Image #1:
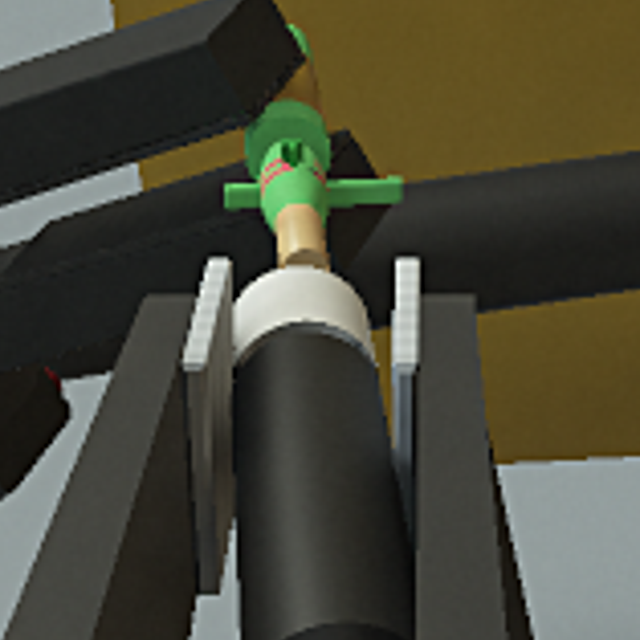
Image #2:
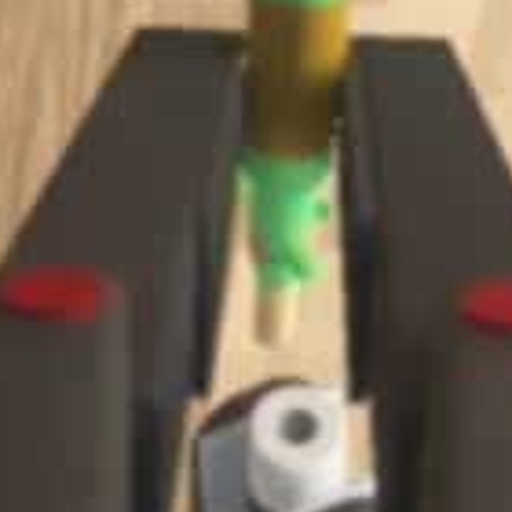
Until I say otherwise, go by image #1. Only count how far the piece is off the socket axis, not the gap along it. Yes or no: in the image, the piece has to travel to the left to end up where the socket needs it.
Yes
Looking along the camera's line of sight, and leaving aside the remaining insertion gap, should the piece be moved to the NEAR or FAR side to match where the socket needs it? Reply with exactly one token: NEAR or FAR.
NEAR
